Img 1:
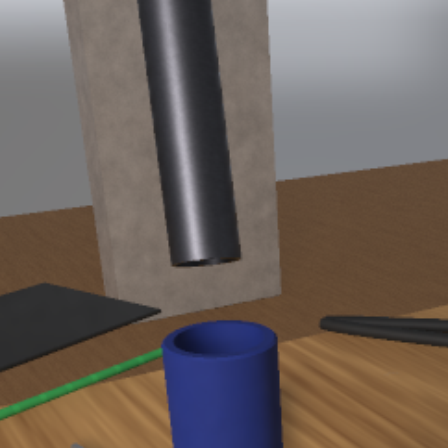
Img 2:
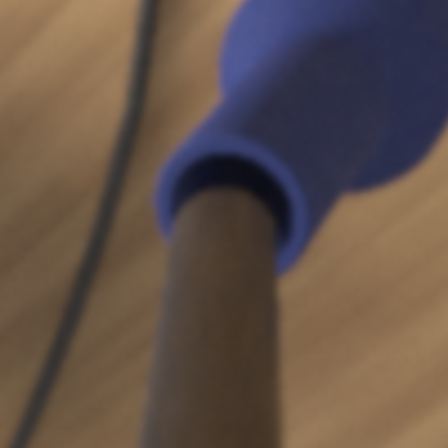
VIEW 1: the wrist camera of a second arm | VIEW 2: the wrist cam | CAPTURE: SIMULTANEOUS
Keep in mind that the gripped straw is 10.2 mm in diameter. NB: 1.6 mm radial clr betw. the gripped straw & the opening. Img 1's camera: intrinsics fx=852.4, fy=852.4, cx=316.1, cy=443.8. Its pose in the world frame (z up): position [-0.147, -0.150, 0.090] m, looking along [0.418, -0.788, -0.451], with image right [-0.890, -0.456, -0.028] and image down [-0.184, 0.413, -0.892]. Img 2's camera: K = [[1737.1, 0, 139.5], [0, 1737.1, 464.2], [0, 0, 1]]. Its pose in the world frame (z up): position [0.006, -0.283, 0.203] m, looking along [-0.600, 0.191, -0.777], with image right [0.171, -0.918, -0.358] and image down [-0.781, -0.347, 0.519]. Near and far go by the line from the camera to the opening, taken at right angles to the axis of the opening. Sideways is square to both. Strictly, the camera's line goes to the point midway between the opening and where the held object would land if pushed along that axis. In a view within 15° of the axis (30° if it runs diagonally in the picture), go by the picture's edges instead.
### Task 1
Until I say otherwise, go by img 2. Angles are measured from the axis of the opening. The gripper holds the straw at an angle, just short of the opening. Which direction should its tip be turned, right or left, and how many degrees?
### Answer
Right, 9 degrees

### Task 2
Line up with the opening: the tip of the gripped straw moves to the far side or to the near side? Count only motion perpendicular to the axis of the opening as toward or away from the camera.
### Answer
Far side

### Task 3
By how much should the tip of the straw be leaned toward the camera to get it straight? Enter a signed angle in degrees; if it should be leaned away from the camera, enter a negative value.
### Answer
18°

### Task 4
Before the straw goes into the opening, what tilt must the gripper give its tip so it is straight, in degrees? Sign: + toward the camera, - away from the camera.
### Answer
+18°
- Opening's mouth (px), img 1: (219, 337)
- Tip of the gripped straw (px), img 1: (206, 262)
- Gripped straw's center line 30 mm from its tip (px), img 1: (179, 46)
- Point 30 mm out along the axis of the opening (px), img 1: (201, 121)
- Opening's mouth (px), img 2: (231, 213)
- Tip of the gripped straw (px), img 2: (223, 240)
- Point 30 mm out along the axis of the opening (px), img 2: (124, 349)
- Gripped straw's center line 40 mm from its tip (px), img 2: (215, 389)
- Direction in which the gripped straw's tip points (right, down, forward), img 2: [0.06, -0.40, 0.91]
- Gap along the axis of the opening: 10.4 mm
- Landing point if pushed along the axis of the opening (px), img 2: (256, 197)
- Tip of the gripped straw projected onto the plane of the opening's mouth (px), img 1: (212, 331)

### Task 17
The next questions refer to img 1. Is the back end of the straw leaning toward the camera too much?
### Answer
No

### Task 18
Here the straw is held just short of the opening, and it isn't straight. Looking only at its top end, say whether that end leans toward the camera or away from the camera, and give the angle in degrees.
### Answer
Away from the camera, 20°
